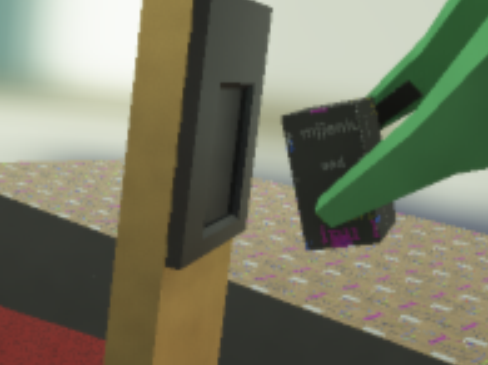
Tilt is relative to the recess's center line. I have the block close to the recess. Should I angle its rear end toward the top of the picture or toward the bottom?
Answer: Bottom
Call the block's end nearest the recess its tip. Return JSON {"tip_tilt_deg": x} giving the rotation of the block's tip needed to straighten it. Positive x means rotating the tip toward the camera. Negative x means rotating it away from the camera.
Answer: {"tip_tilt_deg": 6}
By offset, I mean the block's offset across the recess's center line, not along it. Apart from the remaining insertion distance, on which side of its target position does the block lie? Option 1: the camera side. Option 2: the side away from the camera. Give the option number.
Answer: 1
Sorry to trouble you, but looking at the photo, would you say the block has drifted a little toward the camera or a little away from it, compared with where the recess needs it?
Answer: toward
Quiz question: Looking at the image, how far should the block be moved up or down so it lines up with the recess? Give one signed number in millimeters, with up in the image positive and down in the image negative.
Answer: +2 mm
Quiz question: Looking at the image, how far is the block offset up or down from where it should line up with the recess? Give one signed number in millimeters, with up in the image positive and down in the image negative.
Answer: -2 mm
